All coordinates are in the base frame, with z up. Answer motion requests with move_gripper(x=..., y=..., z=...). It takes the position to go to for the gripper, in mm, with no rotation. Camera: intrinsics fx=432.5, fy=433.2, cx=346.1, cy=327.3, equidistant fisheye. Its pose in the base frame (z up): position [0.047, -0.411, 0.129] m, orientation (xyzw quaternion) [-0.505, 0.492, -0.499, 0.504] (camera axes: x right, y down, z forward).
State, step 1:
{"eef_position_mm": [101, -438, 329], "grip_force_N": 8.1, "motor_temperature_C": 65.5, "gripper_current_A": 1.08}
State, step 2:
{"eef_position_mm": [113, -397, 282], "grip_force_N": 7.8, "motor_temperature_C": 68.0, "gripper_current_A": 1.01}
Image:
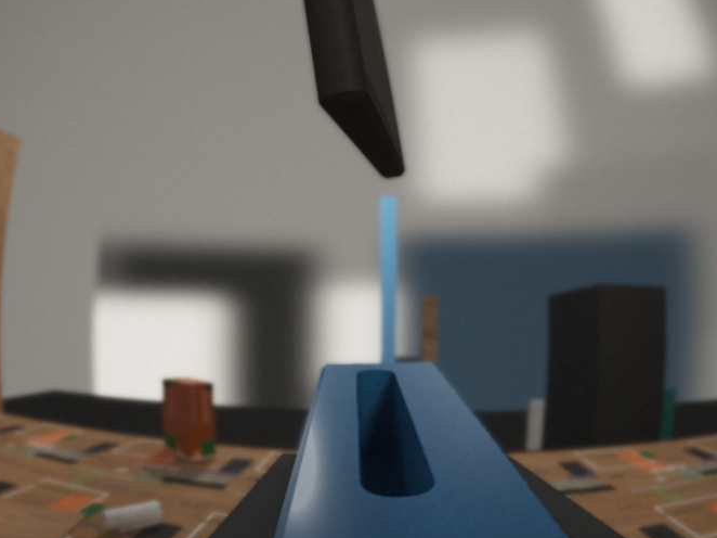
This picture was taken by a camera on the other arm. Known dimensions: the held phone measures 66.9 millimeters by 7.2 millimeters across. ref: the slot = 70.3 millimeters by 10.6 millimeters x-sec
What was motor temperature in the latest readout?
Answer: 68.0 C
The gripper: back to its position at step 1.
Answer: move_gripper(x=101, y=-438, z=329)
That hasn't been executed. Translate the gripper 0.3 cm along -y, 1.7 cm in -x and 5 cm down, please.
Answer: move_gripper(x=96, y=-400, z=232)
